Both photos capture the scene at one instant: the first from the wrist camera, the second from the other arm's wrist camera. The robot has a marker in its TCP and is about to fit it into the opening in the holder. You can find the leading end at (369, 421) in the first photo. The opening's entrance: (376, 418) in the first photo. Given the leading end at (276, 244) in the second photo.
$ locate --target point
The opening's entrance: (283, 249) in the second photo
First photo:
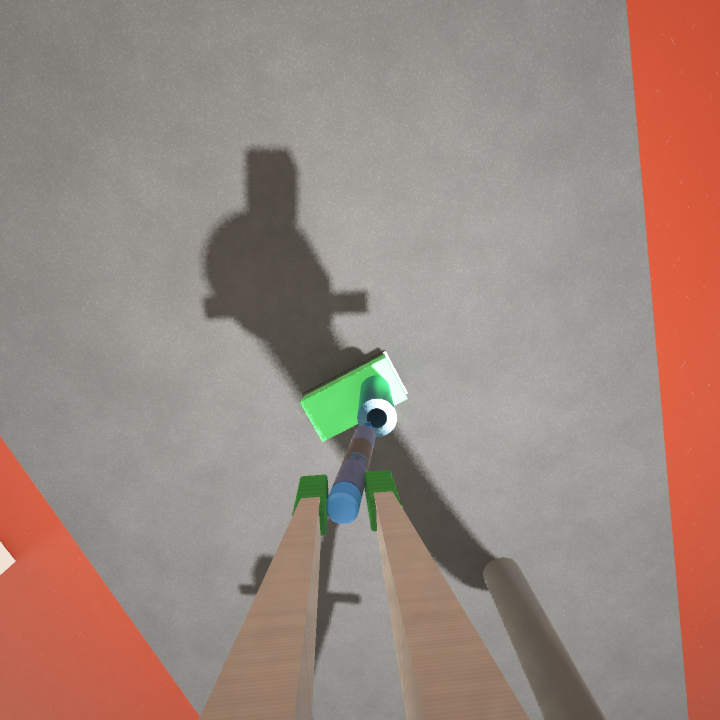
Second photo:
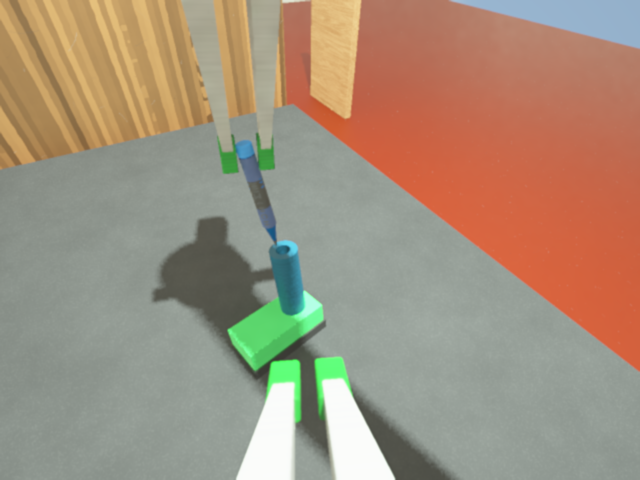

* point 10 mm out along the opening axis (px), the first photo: (377, 423)
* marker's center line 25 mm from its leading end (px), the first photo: (364, 437)
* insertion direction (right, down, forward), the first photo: [0.03, -0.14, 0.99]
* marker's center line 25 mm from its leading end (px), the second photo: (268, 220)
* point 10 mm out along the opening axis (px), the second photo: (281, 240)
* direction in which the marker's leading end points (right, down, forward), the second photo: [0.17, 0.76, 0.62]
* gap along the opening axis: 6.5 mm
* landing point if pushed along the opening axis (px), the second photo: (277, 250)
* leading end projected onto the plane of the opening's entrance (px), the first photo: (369, 418)
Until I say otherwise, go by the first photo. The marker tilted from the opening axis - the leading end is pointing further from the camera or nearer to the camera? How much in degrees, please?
0.4° further
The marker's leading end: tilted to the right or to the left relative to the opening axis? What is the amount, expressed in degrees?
5.8° right
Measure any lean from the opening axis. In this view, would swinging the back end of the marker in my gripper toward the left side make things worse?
Yes
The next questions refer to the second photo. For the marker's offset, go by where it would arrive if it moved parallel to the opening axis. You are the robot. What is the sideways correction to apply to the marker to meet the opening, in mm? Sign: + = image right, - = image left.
+4.7 mm
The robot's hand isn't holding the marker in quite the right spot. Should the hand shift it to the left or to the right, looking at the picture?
It should shift it to the right.
